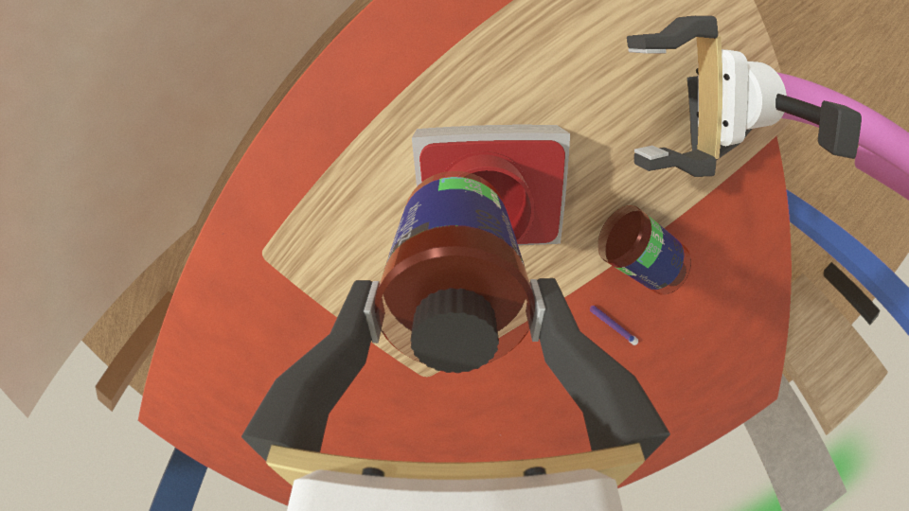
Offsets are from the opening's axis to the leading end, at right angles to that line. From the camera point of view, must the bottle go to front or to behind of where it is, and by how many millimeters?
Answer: To behind, 12 mm
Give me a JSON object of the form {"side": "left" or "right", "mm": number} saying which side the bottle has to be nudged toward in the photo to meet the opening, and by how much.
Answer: {"side": "right", "mm": 19}
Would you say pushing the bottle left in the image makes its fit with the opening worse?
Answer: Yes
